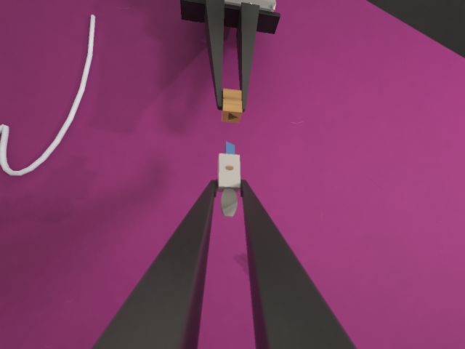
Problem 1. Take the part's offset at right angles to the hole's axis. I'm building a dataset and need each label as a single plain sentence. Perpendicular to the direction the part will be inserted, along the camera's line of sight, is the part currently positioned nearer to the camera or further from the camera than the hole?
It is positioned nearer to the camera.

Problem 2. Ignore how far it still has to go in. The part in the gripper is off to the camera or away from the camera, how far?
To the camera, 4 mm.

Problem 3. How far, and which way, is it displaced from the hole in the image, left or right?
2 mm left

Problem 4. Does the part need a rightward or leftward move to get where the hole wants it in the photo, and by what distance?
Rightward, 2 mm

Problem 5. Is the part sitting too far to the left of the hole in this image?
Yes
